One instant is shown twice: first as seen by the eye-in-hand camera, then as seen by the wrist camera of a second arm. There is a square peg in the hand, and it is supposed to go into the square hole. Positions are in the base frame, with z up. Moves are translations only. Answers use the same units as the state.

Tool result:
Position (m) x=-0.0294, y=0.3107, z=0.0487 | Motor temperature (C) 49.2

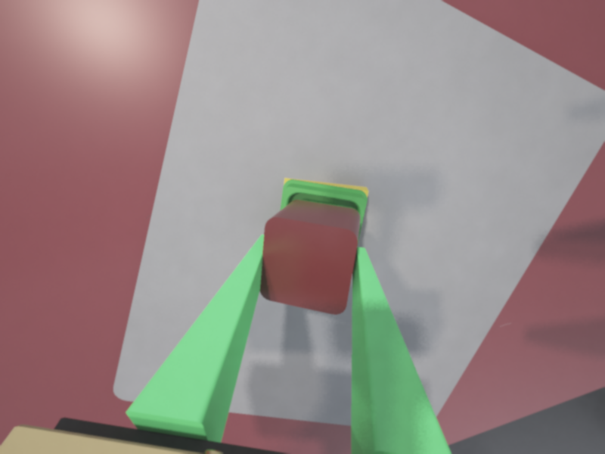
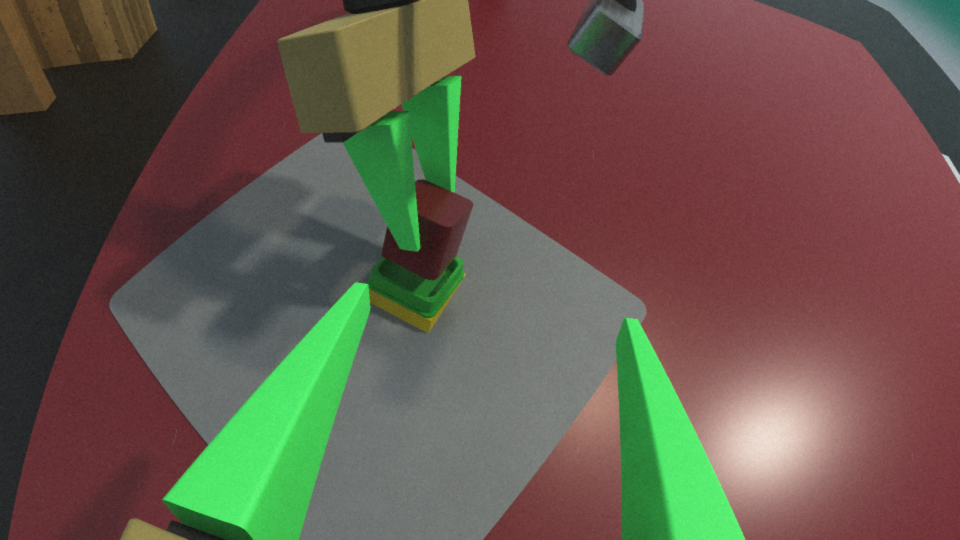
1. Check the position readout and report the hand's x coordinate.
-0.0294
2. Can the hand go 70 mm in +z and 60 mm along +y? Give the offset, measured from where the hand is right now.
x=0.0000, y=0.0600, z=0.0700
